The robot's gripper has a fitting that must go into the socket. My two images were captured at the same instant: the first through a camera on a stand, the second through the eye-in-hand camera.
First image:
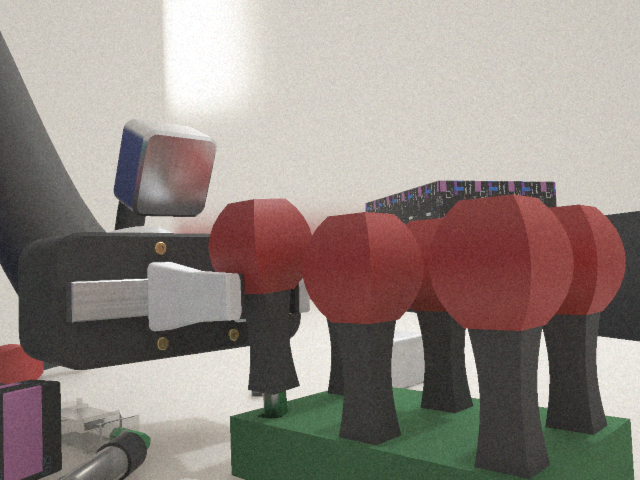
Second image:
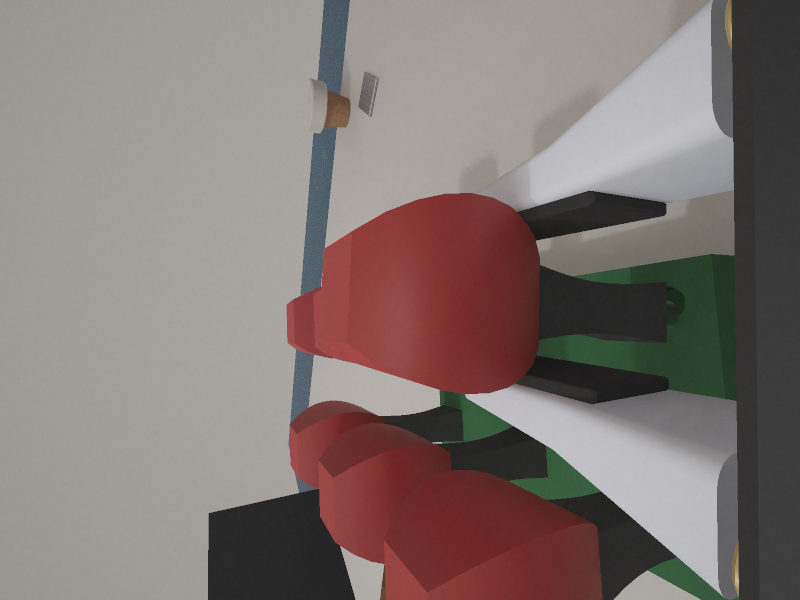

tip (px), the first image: (276, 412)
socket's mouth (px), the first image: (269, 415)
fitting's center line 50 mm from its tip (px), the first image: (263, 275)
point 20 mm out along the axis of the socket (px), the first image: (267, 359)
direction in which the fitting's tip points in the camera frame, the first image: [0.09, 1.00, 0.00]
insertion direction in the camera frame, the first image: [0.04, 1.00, -0.05]
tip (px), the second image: (657, 314)
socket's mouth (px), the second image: (660, 302)
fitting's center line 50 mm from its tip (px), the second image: (483, 301)
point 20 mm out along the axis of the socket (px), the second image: (601, 304)
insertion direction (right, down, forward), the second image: [0.90, -0.01, 0.43]
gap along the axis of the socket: 0.4 mm
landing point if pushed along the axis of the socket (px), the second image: (659, 314)
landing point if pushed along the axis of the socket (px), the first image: (276, 413)

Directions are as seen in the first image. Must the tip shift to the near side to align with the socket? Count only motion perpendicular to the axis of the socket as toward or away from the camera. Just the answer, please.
yes

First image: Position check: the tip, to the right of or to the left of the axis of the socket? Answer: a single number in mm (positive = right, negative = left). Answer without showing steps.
2.4

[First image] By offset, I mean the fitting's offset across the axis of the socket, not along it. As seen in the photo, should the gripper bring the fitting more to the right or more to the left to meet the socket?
It should bring it more to the left.

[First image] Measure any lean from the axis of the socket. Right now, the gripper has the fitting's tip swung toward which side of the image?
Right

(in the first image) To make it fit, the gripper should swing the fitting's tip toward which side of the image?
Left

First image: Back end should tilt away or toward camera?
away

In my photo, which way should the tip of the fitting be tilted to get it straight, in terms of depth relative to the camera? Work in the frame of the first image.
Toward the camera
